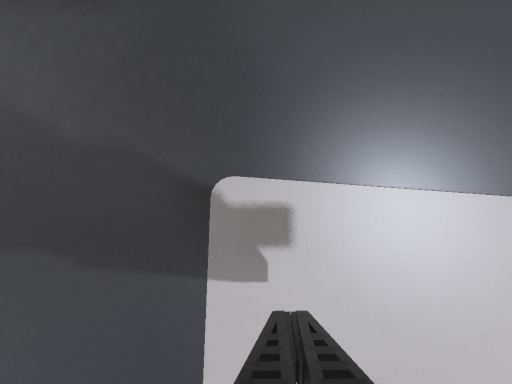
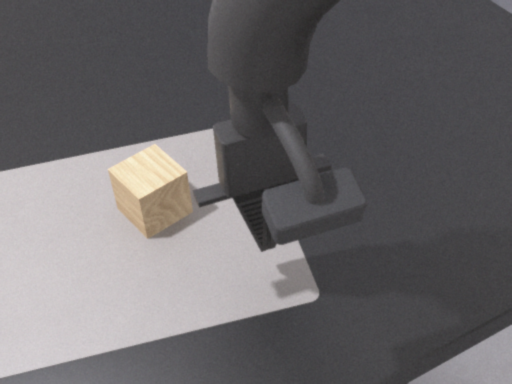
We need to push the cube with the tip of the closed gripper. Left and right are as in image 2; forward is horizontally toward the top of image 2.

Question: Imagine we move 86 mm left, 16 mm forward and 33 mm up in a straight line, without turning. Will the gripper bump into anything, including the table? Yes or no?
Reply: No
